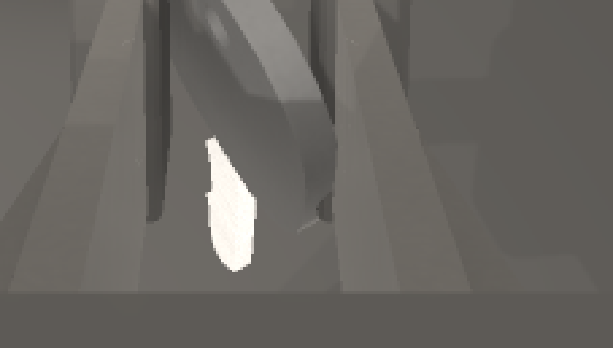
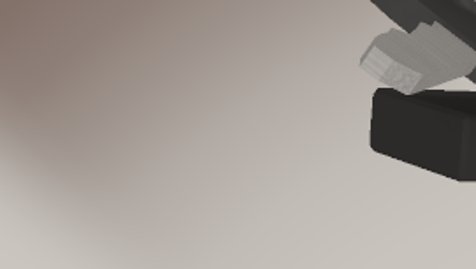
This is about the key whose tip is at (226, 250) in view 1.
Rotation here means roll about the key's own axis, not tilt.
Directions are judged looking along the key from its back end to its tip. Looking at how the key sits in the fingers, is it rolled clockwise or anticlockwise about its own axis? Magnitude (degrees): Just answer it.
31 deg anticlockwise
